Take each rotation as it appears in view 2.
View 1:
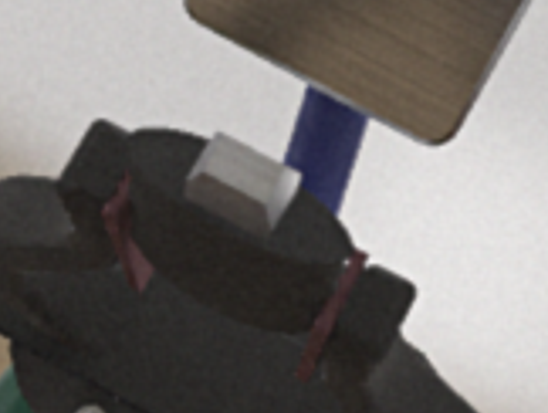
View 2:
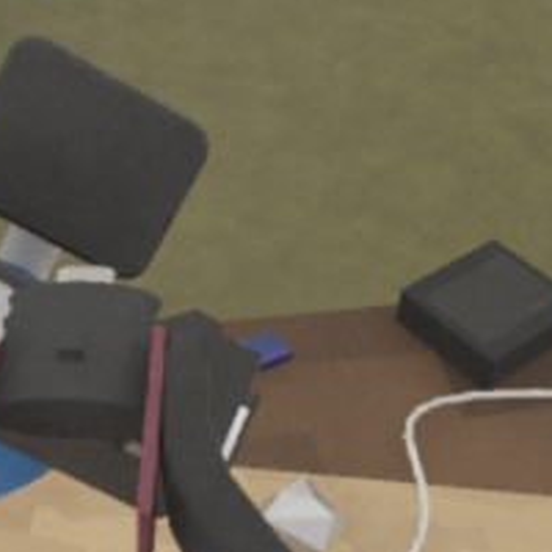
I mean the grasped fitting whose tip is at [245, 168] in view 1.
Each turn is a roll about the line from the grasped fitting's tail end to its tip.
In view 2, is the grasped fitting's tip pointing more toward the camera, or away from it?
away
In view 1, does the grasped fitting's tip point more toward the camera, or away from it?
toward
